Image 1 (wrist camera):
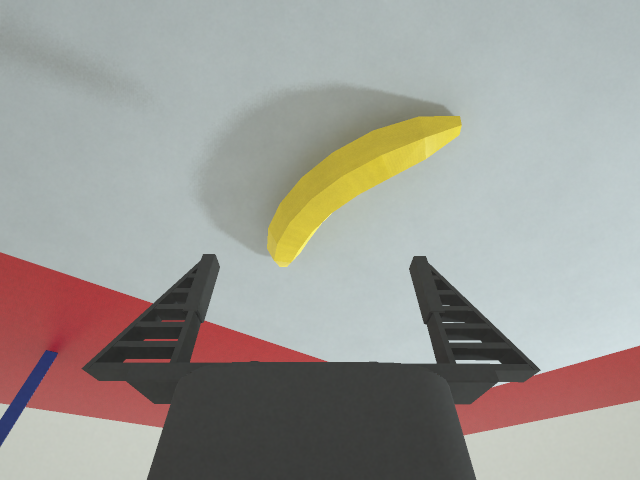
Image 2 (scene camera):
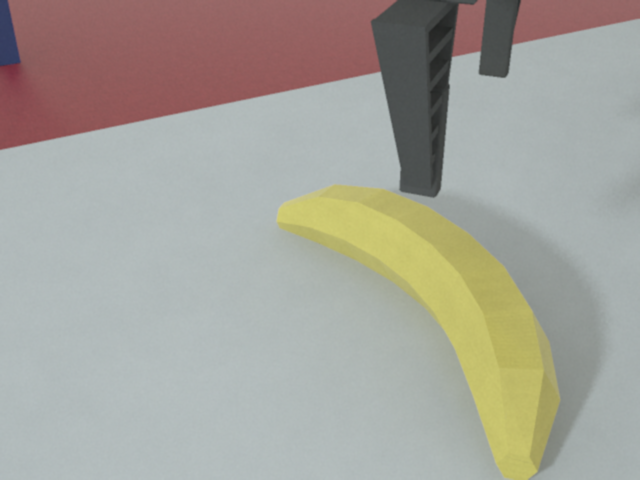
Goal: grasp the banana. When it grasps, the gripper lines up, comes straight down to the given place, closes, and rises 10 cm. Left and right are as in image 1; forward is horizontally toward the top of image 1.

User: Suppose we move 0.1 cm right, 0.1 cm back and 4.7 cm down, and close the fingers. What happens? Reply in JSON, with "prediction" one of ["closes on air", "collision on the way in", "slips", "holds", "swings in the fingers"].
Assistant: {"prediction": "slips"}

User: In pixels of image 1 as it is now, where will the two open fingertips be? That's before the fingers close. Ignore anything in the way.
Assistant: (239, 200) and (395, 202)

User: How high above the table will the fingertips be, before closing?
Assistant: 2.1 cm
